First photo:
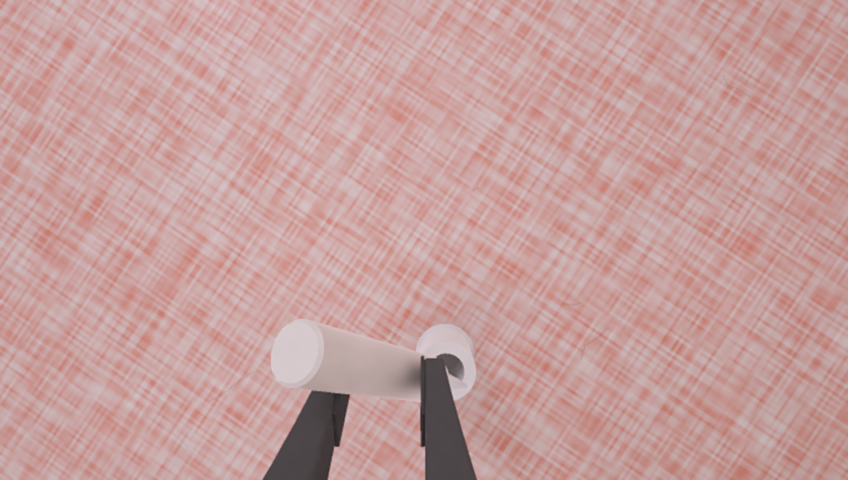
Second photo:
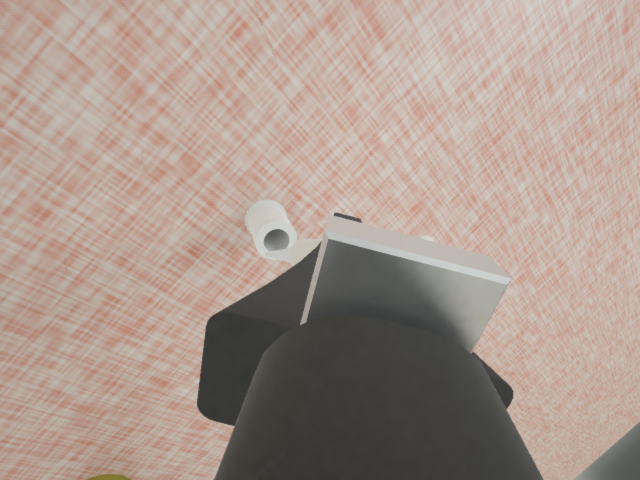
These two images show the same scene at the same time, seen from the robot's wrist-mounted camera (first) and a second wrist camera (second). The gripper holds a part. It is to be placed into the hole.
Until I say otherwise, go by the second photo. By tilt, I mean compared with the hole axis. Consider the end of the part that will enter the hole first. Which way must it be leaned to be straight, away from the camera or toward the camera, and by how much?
Toward the camera, 14°
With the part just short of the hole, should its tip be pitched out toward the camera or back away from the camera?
Out toward the camera
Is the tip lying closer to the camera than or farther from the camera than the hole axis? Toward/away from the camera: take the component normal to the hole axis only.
farther
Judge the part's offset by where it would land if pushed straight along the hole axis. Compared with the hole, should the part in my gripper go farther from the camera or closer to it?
It should go closer to the camera.
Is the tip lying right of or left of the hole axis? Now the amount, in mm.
left, 9 mm
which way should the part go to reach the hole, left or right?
right
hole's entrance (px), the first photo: [446, 371]
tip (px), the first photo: [465, 386]
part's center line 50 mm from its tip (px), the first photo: [411, 375]
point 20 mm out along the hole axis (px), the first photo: [447, 384]
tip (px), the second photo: [266, 254]
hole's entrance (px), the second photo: [276, 241]
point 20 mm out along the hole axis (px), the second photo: [283, 255]
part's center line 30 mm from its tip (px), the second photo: [294, 255]
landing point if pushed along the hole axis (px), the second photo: [265, 252]
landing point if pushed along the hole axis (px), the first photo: [464, 384]
